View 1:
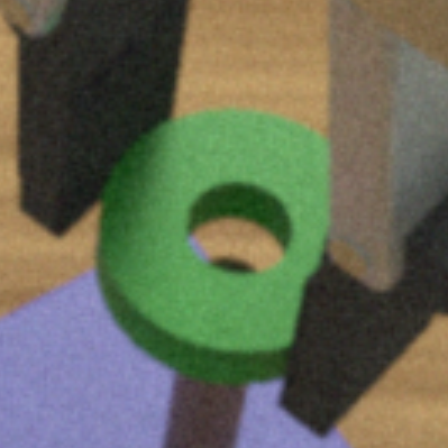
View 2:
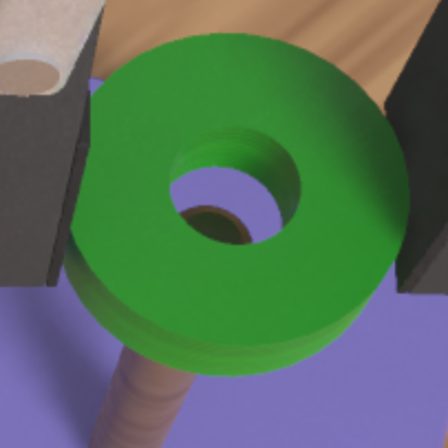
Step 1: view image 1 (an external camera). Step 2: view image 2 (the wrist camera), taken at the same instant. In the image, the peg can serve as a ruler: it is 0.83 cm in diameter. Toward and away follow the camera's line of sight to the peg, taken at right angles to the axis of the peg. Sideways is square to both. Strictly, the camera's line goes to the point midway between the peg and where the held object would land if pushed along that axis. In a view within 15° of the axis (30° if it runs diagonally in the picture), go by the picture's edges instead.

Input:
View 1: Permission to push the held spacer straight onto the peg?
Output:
Yes. It's lined up and straight, so push it straight on.
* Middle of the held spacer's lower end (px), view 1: (232, 264)
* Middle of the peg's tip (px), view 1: (229, 284)
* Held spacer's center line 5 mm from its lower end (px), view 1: (237, 240)
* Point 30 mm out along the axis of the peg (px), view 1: (256, 133)
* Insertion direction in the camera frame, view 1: [-0.06, 0.50, 0.86]
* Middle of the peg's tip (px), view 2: (209, 241)
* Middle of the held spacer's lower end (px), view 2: (218, 223)
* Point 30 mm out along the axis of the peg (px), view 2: (281, 69)
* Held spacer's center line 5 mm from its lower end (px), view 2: (229, 198)
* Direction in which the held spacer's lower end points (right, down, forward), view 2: [0.03, 0.29, 0.96]
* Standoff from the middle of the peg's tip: 3.9 mm
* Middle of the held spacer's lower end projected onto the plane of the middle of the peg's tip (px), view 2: (210, 242)
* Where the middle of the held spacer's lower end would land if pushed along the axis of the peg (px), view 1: (229, 283)
